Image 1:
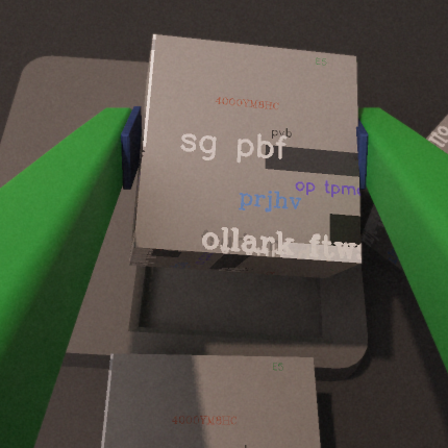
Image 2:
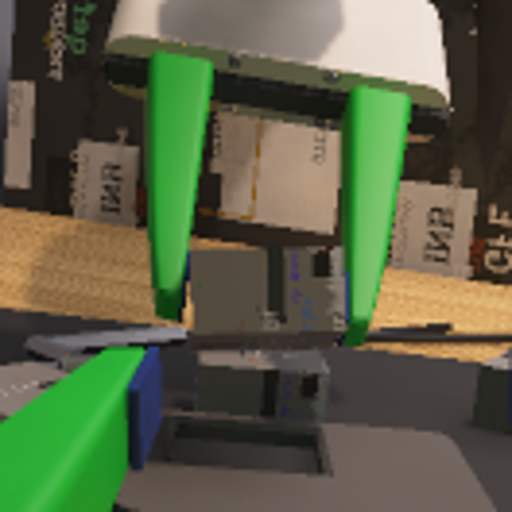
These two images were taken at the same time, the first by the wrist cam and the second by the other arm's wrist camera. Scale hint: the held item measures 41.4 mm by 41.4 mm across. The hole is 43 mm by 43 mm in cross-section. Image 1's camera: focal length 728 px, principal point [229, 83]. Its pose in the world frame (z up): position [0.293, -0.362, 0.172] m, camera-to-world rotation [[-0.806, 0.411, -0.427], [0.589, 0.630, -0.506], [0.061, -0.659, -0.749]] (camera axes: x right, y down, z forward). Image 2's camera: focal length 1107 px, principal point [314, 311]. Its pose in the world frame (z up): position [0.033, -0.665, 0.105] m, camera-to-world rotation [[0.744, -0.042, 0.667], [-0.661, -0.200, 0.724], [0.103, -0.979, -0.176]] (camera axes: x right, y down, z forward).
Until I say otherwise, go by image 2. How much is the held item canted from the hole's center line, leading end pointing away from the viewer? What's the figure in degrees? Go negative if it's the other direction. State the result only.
-19
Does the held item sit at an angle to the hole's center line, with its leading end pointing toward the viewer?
Yes
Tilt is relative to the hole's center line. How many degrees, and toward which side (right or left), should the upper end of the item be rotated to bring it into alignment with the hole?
7° to the right
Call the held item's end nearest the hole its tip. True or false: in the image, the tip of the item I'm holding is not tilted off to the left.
True
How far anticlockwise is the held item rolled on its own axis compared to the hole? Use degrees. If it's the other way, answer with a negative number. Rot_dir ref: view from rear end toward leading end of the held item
2
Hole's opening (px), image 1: [234, 245]
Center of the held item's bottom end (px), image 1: [233, 174]
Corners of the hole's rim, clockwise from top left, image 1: [156, 168], [315, 178], [324, 334], [137, 323]
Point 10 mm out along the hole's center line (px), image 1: [236, 224]
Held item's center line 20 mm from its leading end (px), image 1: [250, 149]
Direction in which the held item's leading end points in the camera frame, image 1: [-0.16, 0.36, 0.92]
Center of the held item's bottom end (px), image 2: [265, 342]
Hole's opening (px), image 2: [247, 443]
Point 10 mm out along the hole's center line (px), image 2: [250, 410]
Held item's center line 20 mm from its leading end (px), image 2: [263, 273]
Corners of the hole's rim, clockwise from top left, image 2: [177, 417], [316, 428], [326, 473], [168, 461]
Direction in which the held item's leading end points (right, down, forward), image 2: [0.04, 0.99, -0.15]
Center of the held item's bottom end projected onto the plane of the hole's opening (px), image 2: [255, 444]
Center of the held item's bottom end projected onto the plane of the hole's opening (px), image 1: [225, 244]
